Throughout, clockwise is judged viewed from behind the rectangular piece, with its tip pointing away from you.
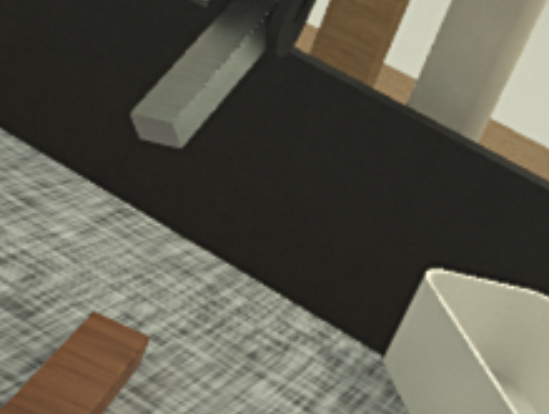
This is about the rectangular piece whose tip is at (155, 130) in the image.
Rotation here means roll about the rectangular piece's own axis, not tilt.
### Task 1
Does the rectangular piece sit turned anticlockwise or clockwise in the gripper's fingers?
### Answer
Clockwise
